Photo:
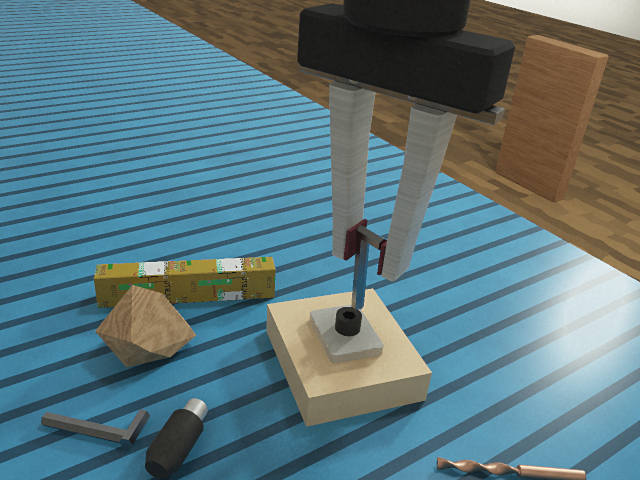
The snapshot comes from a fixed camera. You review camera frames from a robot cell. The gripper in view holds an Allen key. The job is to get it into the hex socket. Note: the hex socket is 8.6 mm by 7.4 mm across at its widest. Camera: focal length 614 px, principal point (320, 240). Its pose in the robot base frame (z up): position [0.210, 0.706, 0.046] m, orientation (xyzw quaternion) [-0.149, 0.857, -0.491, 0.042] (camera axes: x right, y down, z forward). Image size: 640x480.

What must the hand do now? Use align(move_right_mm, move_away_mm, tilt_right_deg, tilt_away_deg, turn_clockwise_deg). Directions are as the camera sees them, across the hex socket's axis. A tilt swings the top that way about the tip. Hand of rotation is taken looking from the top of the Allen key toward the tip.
align(-4.5, -2.2, 2, -5, 16)
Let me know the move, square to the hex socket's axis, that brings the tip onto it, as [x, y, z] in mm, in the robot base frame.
[4.1, 2.9, 0.0]
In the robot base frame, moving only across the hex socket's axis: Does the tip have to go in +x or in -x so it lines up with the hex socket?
+x
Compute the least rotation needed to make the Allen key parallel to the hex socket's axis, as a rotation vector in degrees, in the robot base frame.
[-4, -3, 0]
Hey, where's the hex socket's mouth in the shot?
(349, 314)
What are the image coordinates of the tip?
(357, 306)
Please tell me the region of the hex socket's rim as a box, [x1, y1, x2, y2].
[342, 310, 355, 318]
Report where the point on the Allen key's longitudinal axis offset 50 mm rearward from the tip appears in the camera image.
(363, 235)
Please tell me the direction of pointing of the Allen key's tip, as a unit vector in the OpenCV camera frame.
[-0.05, 0.90, 0.44]
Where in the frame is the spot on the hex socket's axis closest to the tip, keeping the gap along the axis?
(350, 308)
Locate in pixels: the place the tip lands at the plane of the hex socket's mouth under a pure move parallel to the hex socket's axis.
(356, 313)
